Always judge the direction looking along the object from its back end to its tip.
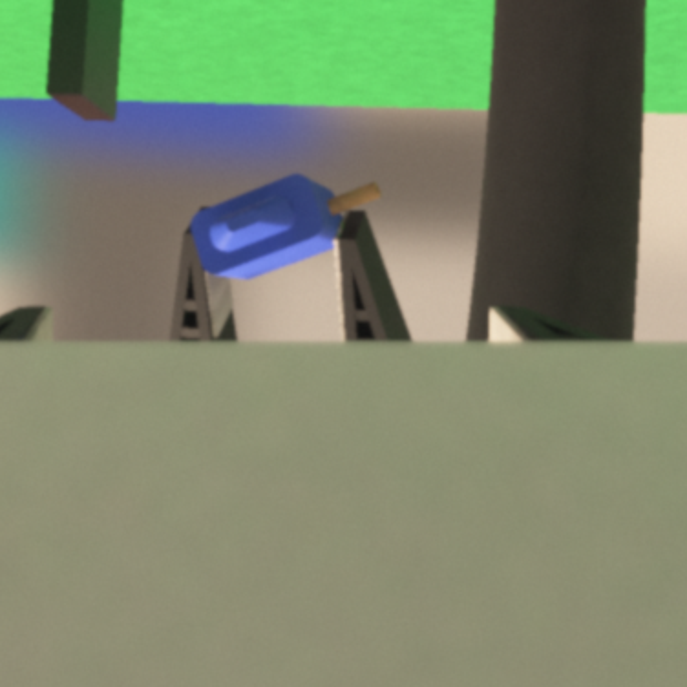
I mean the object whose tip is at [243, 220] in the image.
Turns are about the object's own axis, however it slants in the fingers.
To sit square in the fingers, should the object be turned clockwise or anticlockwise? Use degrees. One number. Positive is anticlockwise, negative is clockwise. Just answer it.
22

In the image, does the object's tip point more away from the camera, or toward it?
toward
